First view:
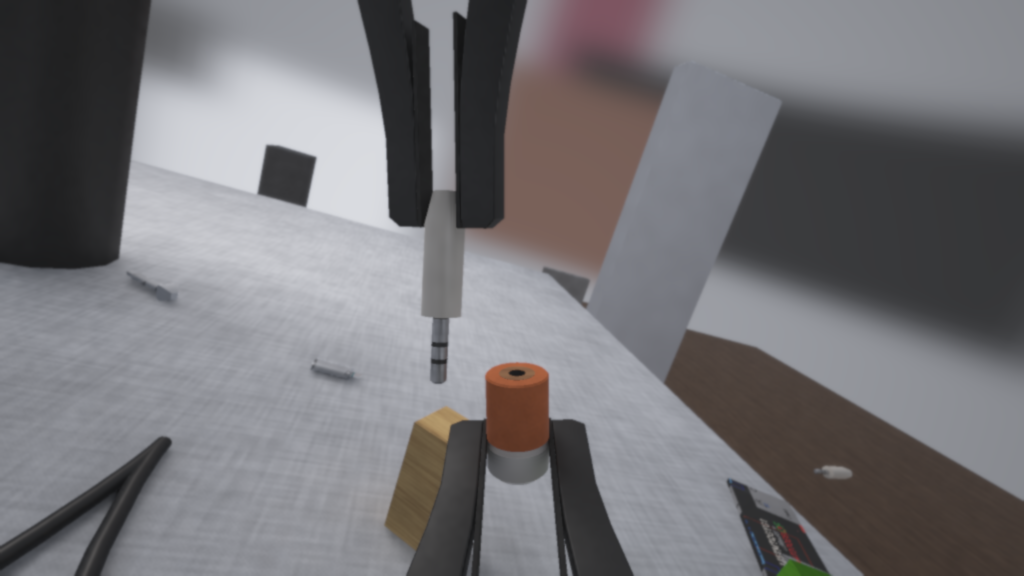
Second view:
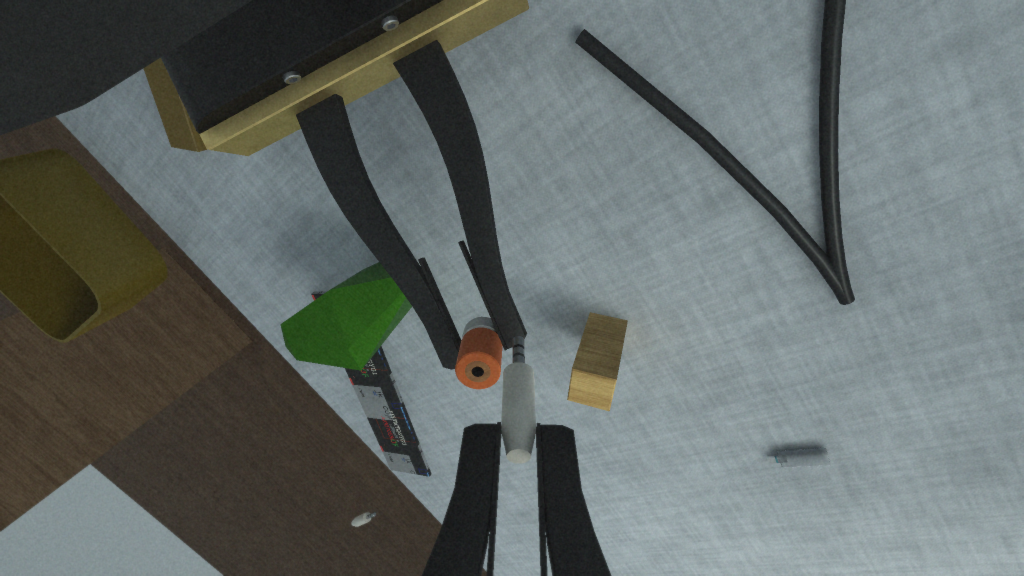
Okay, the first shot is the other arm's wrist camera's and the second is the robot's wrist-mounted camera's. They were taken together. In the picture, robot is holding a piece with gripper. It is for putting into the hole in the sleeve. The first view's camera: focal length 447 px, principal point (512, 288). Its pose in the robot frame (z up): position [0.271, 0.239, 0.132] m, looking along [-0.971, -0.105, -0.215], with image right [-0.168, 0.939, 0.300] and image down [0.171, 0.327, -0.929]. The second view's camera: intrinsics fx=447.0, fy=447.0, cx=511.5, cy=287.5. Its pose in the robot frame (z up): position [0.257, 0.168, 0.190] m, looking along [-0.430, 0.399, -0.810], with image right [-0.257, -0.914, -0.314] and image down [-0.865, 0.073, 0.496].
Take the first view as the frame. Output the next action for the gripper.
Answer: Tilt the piece's back end 4 degrees left and 9 degrees towards the camera, pivoting on its leading end. Shift the piece 17.0 mm right and 4.6 mm away from the camera. Then slide it straight in.
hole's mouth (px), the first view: (517, 373)
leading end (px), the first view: (438, 382)
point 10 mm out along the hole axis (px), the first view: (516, 329)
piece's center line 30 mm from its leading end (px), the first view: (444, 238)
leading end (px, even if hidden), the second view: (518, 339)
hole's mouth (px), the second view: (477, 371)
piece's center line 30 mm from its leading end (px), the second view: (518, 421)
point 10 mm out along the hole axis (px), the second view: (474, 392)
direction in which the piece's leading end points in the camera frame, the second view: [0.01, -0.57, 0.82]
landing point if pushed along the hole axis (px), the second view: (518, 337)
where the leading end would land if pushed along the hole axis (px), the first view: (438, 385)
